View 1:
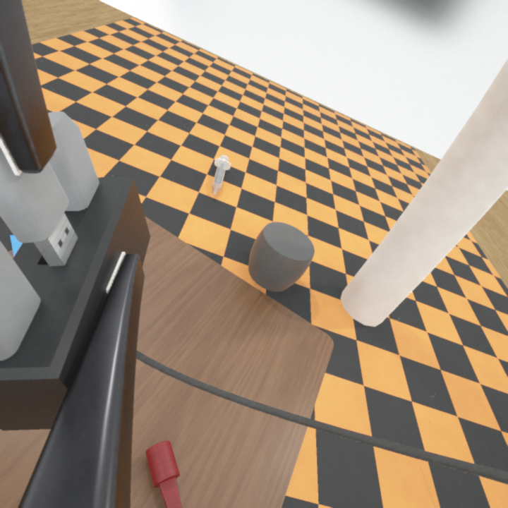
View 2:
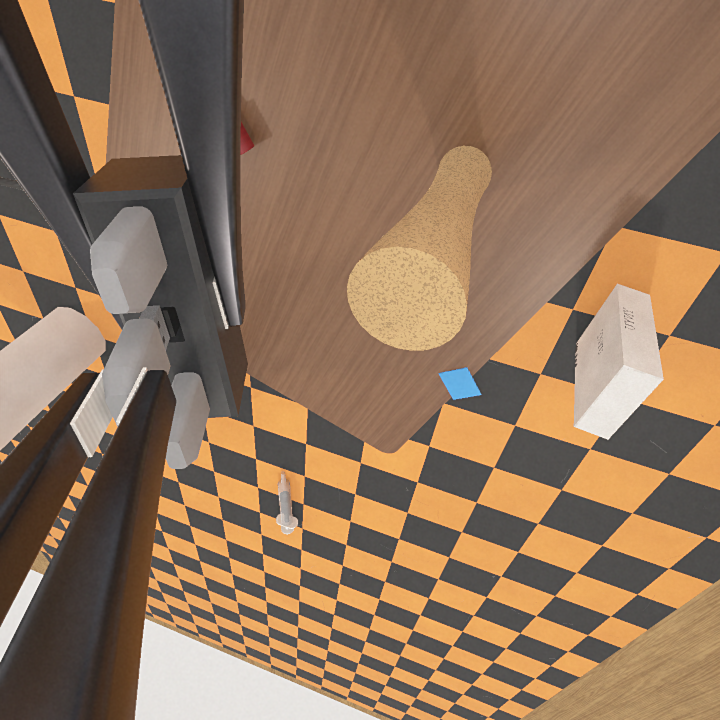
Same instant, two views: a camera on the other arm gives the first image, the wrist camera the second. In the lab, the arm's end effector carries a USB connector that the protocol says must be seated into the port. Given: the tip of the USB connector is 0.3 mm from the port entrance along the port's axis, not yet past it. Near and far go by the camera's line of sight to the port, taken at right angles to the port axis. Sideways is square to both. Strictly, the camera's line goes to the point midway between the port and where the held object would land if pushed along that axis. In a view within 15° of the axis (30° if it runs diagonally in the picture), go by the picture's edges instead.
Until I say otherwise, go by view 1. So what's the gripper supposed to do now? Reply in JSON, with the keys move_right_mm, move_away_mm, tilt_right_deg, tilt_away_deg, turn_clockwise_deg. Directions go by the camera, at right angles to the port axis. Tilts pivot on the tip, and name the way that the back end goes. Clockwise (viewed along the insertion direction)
{"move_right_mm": -2.3, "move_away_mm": 3.4, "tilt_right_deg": 2, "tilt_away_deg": -2, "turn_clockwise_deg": 0}
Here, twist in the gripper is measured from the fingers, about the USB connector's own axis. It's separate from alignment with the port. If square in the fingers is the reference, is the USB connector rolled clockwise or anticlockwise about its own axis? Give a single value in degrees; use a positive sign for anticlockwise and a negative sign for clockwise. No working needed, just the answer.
0
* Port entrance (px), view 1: (53,249)
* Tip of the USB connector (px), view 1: (64,251)
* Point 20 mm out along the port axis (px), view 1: (23,194)
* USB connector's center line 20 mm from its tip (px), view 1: (31,196)
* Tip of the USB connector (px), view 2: (157,322)
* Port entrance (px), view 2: (171,325)
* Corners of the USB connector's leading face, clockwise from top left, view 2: (143,306), (159,304), (170,338), (155,339)
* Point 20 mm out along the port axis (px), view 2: (154,365)
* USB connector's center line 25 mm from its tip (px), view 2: (137,374)
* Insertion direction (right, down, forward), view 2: [-0.06, -0.61, 0.79]
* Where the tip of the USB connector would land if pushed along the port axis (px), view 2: (157,322)
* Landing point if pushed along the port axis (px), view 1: (64,252)
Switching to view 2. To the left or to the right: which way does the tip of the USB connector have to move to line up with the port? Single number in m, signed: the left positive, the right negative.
-0.004
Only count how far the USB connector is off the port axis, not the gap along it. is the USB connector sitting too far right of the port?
no
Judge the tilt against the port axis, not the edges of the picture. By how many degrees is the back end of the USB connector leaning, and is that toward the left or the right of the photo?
2°, toward the right.
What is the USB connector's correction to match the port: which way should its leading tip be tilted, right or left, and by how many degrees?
Right, 2 degrees
